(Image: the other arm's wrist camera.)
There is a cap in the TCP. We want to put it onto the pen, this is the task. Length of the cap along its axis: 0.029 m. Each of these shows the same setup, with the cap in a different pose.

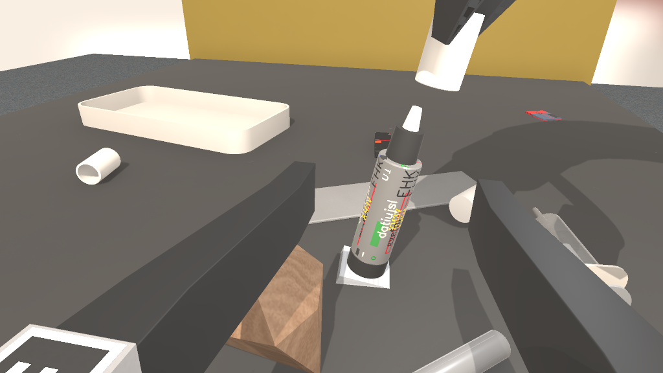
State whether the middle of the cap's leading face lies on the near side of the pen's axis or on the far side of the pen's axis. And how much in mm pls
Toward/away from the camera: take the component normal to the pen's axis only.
Near side, 1.9 mm
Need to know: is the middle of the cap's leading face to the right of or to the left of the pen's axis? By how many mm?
Right, 4.6 mm
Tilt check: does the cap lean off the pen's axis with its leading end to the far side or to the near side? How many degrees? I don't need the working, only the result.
Near side, 2°
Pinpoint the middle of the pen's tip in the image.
(417, 107)
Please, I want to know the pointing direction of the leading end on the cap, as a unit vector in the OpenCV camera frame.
[-0.20, 0.88, 0.43]

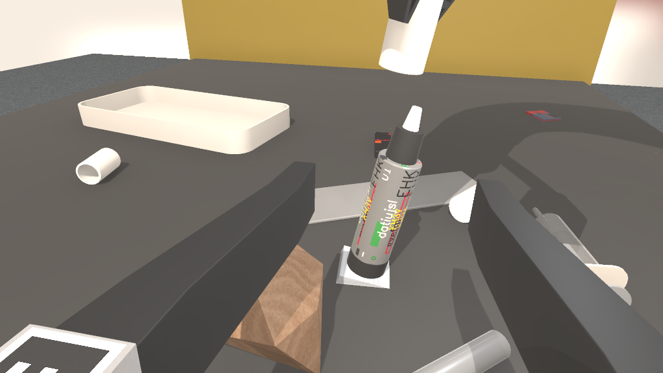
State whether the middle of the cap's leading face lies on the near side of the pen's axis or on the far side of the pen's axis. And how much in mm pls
Near side, 3.9 mm
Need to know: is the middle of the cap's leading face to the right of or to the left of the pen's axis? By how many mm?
Left, 11.4 mm
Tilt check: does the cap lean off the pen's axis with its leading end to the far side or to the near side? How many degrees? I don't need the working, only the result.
Far side, 2°
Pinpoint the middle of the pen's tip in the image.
(417, 107)
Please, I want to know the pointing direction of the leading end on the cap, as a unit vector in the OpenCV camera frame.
[-0.17, 0.86, 0.48]

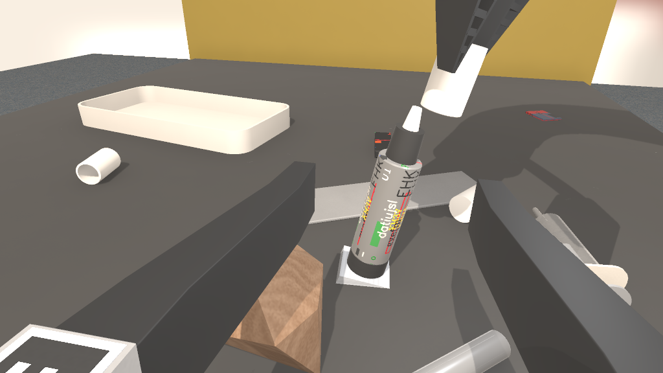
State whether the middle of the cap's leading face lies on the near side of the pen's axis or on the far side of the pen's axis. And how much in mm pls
Far side, 5.6 mm
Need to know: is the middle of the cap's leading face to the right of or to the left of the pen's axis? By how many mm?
Right, 9.7 mm
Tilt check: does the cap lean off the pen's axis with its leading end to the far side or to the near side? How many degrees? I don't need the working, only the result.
Near side, 2°
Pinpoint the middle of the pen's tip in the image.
(417, 107)
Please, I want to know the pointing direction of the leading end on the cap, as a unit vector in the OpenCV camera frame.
[-0.23, 0.87, 0.43]

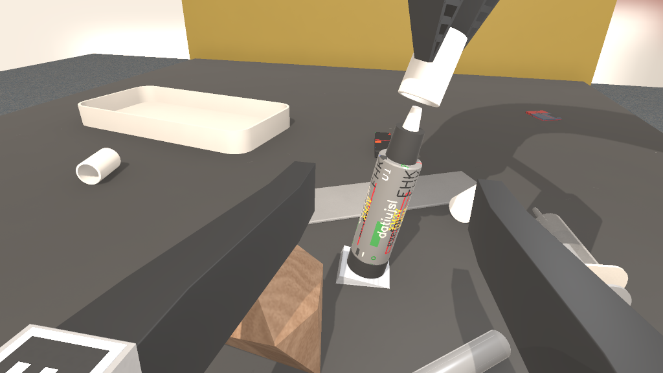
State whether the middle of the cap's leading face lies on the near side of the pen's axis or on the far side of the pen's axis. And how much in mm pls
Near side, 1.8 mm
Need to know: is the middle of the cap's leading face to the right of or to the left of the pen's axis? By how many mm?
Left, 0.7 mm
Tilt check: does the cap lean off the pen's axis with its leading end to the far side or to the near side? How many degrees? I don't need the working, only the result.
Near side, 20°
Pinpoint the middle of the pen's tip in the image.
(417, 107)
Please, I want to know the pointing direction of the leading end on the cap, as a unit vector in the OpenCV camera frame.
[-0.36, 0.92, 0.15]
